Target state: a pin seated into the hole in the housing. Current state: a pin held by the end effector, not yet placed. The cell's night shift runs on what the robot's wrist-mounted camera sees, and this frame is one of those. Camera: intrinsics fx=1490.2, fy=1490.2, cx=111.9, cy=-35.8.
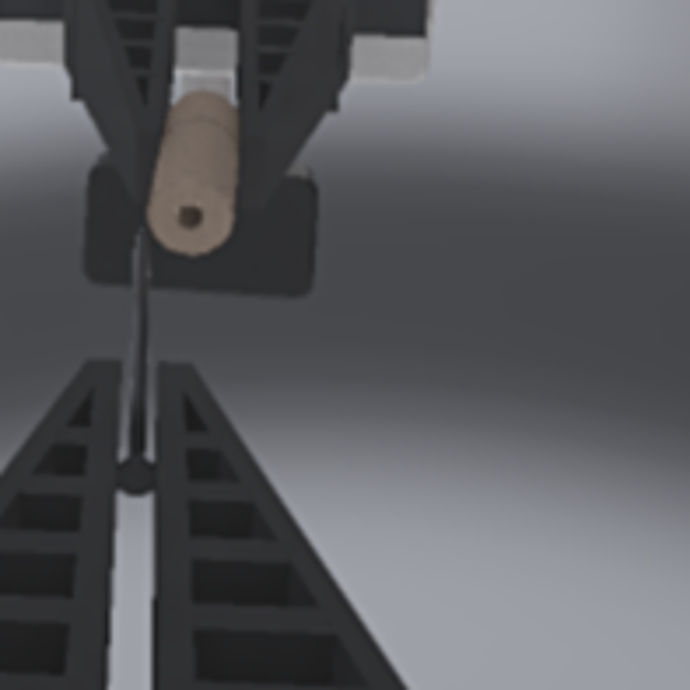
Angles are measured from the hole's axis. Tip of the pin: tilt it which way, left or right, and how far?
4.5° to the right
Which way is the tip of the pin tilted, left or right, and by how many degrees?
Left, 4.5 degrees
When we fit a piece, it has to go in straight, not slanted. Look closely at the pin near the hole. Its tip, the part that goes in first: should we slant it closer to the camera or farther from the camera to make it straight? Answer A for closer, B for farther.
A
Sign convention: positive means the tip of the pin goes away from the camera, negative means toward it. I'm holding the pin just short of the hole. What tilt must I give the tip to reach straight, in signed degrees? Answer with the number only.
-3.7
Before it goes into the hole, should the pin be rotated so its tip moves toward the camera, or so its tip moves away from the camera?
It should be rotated so its tip moves toward the camera.
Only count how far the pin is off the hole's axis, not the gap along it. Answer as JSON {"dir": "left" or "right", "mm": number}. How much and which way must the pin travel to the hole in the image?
{"dir": "right", "mm": 6}
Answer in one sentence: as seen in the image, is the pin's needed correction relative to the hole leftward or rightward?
Its needed correction is rightward.
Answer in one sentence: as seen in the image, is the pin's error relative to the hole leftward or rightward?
Its error is leftward.
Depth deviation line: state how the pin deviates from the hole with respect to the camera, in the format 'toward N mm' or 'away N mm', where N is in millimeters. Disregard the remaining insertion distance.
toward 4 mm
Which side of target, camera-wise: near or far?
Near.
